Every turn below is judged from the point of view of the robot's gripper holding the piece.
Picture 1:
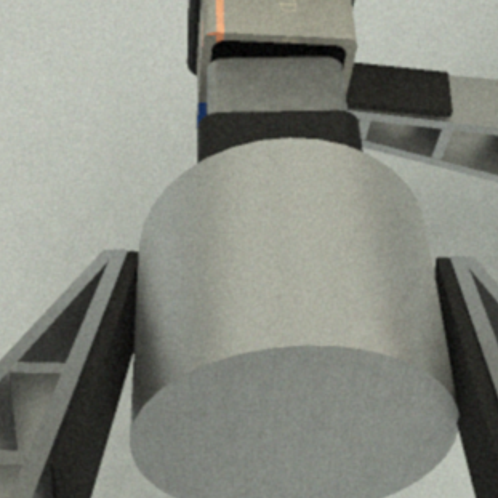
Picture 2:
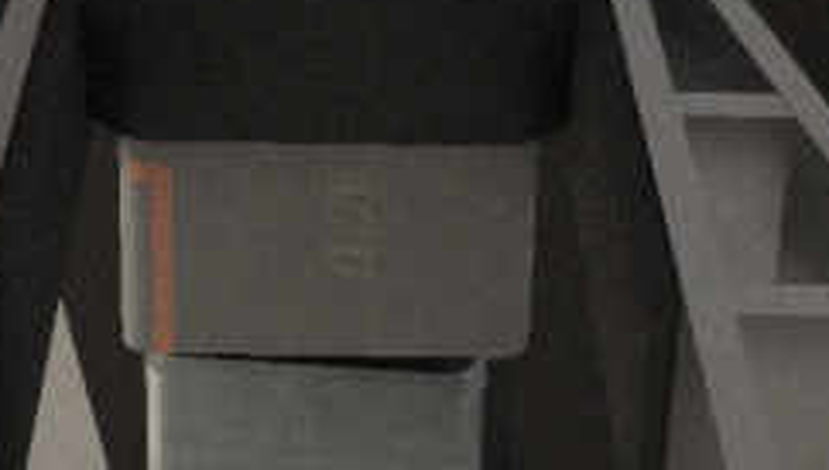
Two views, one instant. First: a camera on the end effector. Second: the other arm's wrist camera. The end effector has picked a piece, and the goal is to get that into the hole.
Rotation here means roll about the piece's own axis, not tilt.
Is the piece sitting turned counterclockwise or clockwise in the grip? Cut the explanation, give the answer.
Clockwise
